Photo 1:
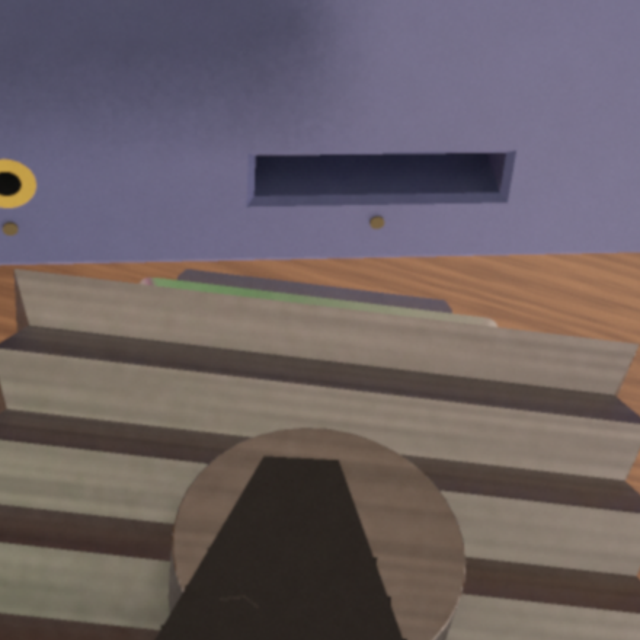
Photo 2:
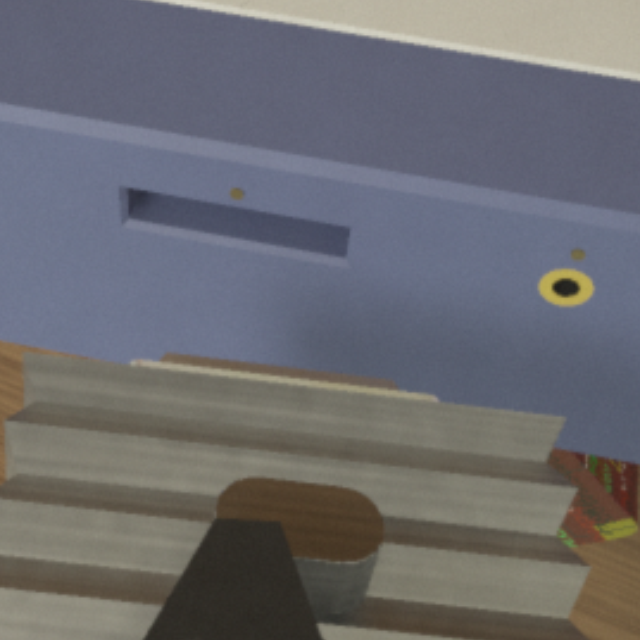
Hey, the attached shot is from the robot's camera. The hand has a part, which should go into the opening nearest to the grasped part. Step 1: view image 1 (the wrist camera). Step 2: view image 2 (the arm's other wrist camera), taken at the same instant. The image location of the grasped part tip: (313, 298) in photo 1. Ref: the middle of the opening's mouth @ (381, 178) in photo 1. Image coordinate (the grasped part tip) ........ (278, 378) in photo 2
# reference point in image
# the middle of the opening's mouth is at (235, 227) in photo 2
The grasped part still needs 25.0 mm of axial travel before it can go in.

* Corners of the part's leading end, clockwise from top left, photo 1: (186, 268), (445, 300), (437, 327), (183, 297)
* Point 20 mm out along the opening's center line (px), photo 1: (403, 275)
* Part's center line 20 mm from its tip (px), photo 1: (303, 434)
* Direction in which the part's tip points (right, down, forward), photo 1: [0.05, -0.70, 0.71]
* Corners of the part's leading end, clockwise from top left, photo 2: (167, 352), (392, 379), (385, 403), (165, 377)
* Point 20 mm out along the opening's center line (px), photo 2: (203, 330)
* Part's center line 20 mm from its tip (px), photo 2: (270, 496)
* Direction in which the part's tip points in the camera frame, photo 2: [0.05, -0.70, 0.71]
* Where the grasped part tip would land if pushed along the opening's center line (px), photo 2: (311, 245)
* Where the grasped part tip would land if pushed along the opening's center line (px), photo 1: (295, 174)
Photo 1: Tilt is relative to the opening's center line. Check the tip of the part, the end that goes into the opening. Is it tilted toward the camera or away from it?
Toward the camera
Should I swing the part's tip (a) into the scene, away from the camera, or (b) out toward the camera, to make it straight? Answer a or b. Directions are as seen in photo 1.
a
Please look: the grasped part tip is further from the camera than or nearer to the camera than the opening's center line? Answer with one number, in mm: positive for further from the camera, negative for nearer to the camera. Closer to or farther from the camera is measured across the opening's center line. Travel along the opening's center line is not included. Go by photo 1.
-3.3
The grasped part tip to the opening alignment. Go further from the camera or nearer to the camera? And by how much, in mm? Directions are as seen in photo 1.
Further, 3.3 mm
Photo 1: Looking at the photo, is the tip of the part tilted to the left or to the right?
To the right.
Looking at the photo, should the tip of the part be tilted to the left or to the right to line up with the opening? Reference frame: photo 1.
To the left.
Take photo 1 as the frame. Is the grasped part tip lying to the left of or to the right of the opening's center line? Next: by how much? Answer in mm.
Left, 10.9 mm
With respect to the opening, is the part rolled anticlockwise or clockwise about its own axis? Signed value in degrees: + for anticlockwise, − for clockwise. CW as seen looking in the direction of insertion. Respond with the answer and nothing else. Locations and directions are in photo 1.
-4
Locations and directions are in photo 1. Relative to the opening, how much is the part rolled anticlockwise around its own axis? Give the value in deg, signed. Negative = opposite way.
-4
